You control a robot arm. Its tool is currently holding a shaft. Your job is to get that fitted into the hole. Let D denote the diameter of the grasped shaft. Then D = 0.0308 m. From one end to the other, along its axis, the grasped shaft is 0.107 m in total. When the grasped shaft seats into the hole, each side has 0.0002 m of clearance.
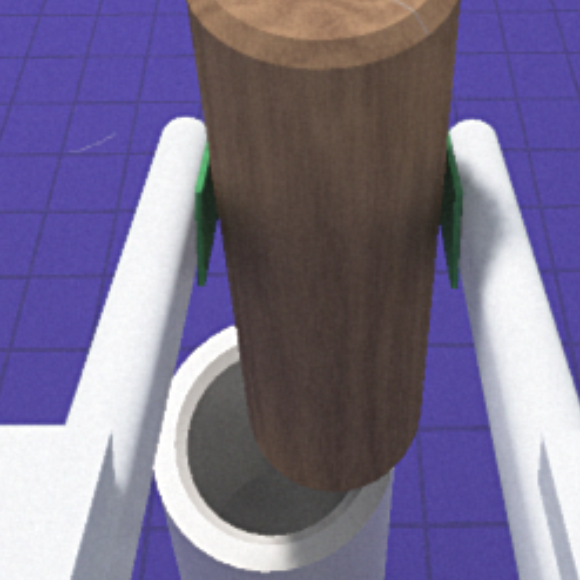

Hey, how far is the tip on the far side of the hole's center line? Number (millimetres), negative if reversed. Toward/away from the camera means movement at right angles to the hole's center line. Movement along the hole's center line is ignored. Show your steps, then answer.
Tip at (334, 400), hole at (275, 431)
Gap along the axis ≈ 1.7 mm
Pushed straight in, it lands at (334, 405)
Its miss has a component of 21.9 px farther from the camera
Scale that way ≈ 5.82 px/mm
Offset = 21.9 / 5.82 = 3.8 mm
Answer: 3.8
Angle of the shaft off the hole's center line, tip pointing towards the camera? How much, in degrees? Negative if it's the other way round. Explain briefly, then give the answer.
If it were straight, the shaft would be seen about 26° from end-on
It's seen about 24° from end-on
Its top leans 26 - 24 = 2° closer to the camera, so its tip points farther from the camera
Answer: -2
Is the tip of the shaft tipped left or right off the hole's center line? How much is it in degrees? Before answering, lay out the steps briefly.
Tip at (334, 400)
50 mm back along its center line: (330, 243)
If it were straight, that would be at (335, 234)
The difference has a component of 5.6 px left
At about 6.83 px/mm, that's 5.6 / 6.83 = 0.8 mm
Its top leans asin(0.8 / 50) = 1° that way, so its tip points right
Answer: Right, 1°
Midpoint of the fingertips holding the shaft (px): (329, 162)
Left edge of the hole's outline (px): (185, 436)
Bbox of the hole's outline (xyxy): [185, 345, 363, 530]
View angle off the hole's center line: 24°
